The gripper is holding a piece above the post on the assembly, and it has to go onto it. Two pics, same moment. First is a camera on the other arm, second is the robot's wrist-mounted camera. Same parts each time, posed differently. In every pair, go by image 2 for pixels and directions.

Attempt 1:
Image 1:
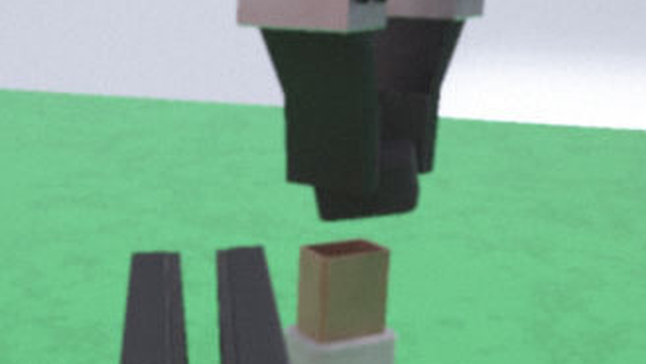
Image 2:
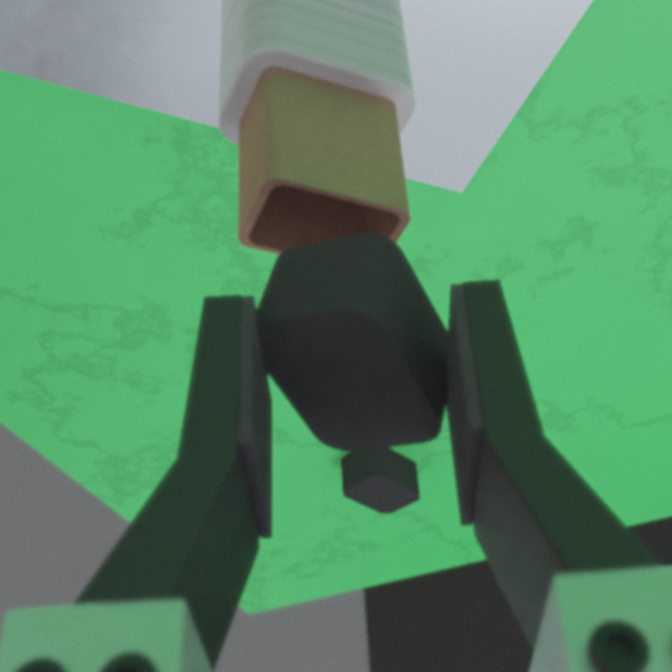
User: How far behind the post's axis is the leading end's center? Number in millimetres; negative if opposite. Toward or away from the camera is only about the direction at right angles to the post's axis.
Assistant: 3.9
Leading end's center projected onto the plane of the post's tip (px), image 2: (361, 244)
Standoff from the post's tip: 11.9 mm

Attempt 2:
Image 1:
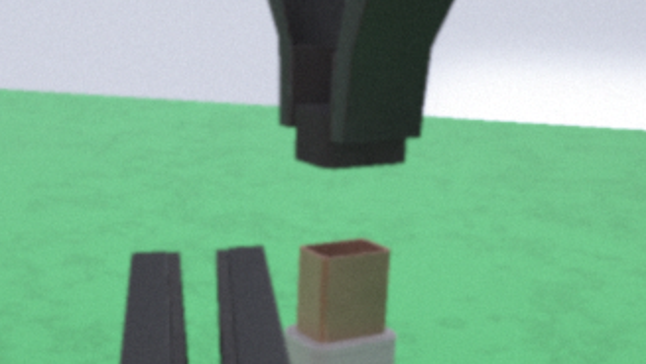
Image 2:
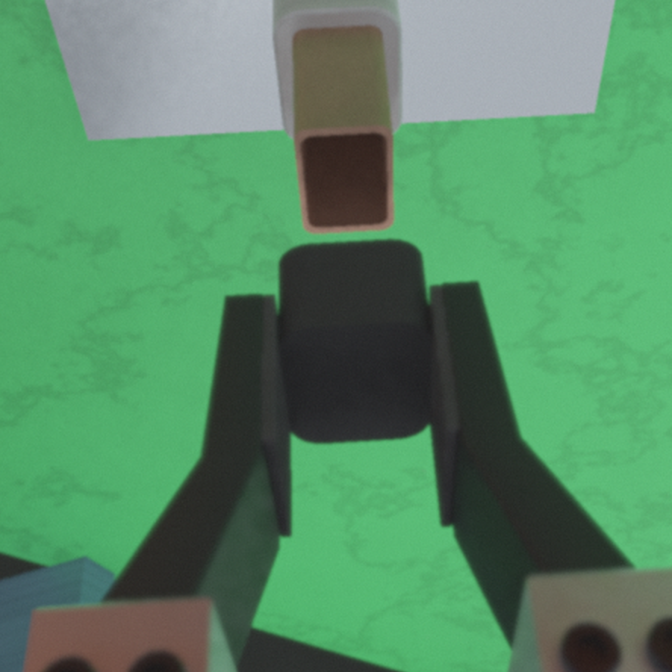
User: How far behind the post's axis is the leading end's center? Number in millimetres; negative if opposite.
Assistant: 0.0
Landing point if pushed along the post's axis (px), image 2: (346, 182)
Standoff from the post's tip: 23.9 mm

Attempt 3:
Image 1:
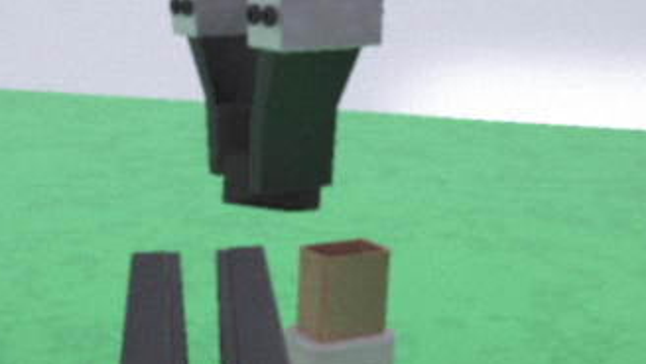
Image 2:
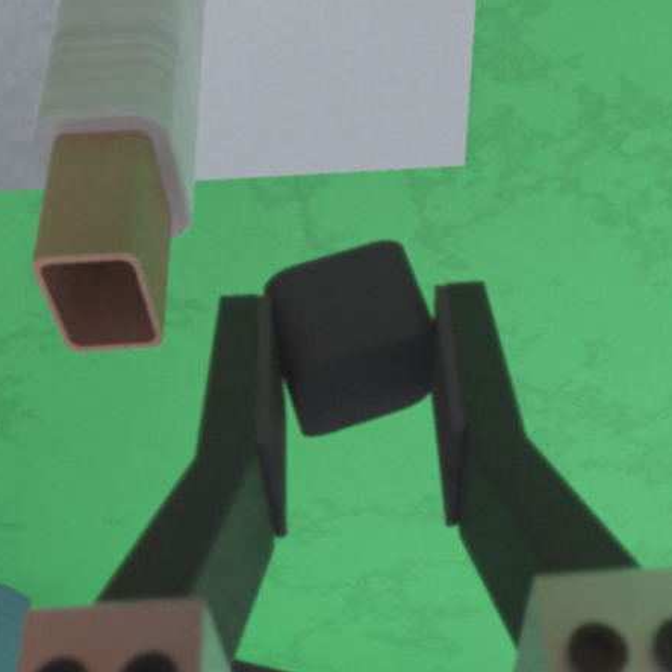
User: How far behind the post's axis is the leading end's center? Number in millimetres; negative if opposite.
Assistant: -9.9
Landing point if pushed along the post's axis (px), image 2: (333, 271)
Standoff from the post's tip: 4.8 mm

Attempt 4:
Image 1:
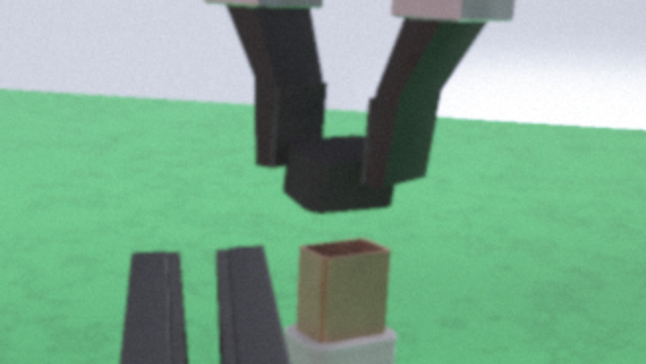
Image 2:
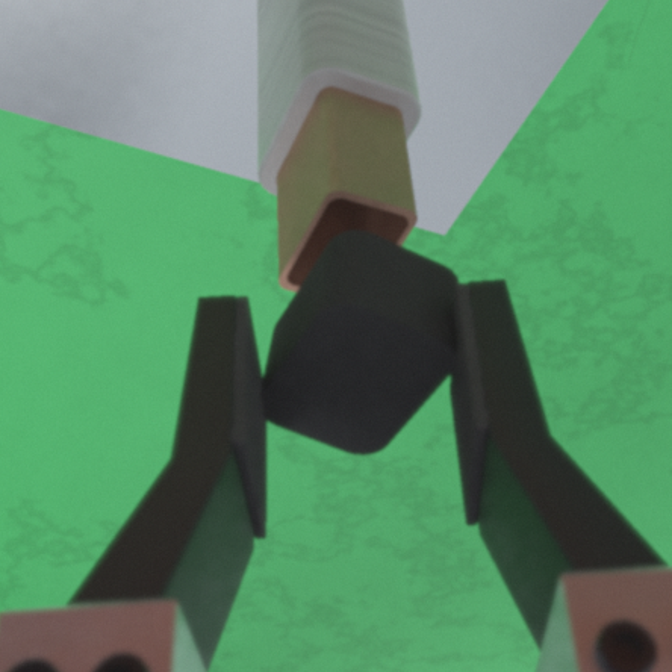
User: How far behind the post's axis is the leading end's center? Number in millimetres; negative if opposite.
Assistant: -2.8
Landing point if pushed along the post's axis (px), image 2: (357, 237)
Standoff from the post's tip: 14.1 mm

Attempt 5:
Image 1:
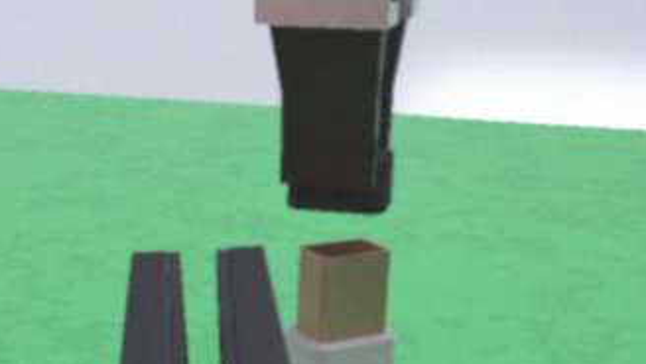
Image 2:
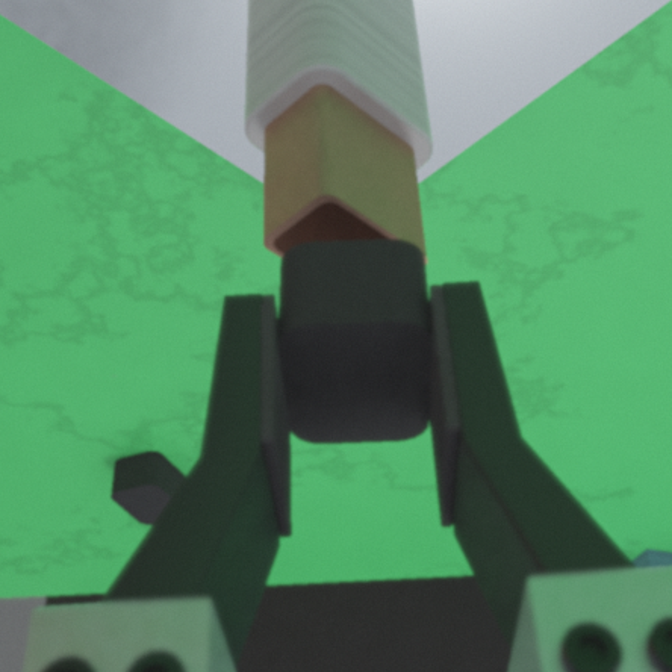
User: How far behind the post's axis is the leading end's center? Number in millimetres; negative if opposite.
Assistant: -2.2
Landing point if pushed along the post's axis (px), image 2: (351, 242)
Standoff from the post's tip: 11.8 mm
